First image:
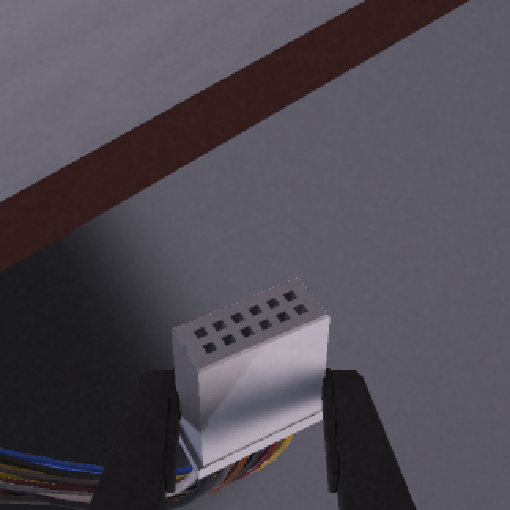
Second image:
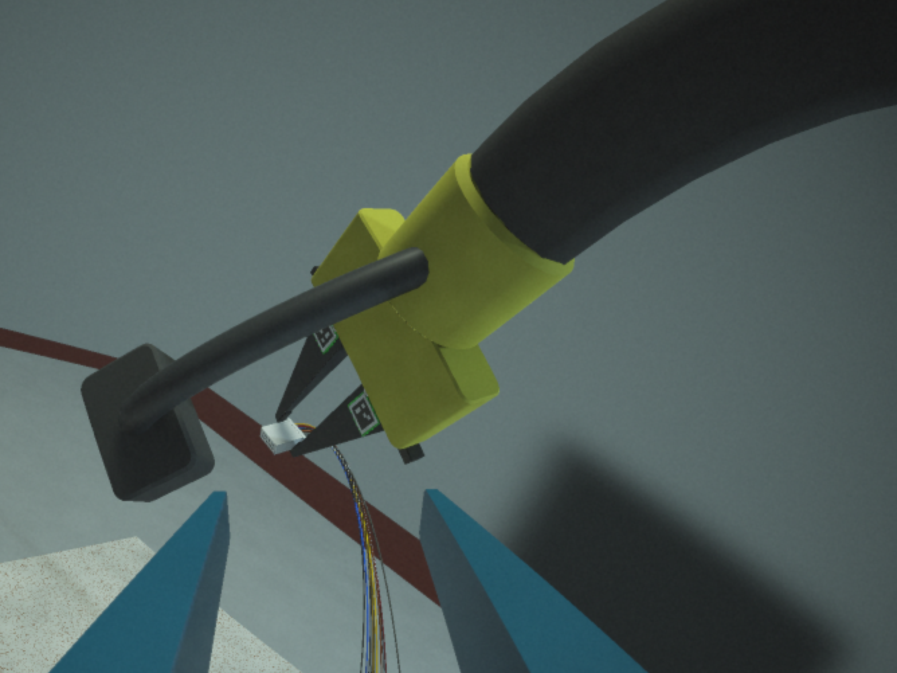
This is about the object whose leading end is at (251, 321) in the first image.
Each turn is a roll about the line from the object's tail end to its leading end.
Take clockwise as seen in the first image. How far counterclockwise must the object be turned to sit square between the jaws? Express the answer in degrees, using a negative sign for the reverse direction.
-29

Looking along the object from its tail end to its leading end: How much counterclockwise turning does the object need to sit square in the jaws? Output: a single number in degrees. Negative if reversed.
29

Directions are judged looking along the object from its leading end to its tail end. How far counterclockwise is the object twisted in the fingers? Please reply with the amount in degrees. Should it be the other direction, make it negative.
29

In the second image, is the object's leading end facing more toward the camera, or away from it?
toward

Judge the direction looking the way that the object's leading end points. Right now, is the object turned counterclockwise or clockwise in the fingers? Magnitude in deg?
clockwise, 29°
